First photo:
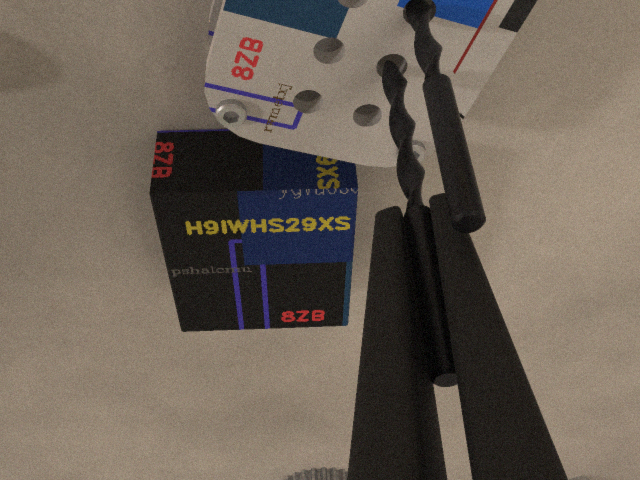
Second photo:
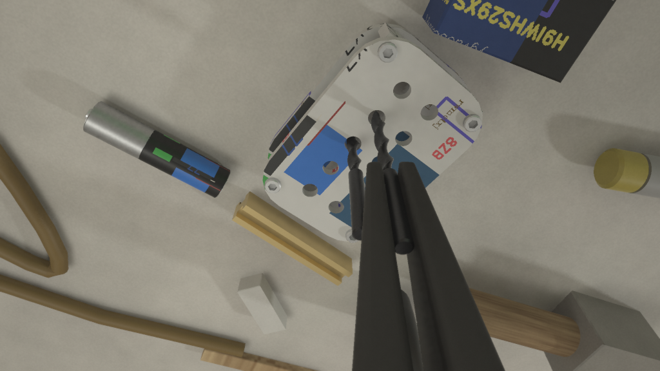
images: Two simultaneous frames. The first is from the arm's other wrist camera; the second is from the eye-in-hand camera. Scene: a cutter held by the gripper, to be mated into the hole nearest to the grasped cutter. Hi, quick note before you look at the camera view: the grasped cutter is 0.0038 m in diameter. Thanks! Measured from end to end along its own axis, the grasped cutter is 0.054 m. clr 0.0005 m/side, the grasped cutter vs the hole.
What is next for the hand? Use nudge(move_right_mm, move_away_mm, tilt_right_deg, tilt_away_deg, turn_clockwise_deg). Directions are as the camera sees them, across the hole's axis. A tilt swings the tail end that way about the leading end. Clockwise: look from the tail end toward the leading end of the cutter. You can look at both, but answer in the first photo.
nudge(0.0, -0.3, 0, 0, 0)
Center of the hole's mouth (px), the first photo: (391, 66)
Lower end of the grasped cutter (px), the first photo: (392, 68)
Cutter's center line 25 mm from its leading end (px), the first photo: (413, 186)
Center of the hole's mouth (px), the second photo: (376, 118)
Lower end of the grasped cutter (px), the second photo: (376, 117)
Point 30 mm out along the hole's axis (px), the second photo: (388, 176)
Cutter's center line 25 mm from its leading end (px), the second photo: (386, 163)
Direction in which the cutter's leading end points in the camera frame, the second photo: [0.00, -0.55, 0.84]
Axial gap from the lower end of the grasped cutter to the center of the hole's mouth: 0.2 mm
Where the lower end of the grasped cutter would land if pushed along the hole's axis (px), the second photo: (376, 117)
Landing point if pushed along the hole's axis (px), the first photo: (392, 68)
